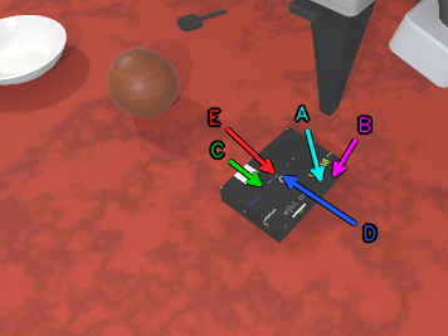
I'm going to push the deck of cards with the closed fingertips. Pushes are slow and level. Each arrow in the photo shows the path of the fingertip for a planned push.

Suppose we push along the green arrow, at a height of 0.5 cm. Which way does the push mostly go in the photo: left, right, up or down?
right

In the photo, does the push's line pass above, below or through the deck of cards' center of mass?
Below it

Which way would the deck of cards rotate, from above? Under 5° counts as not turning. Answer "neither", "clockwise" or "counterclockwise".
counterclockwise
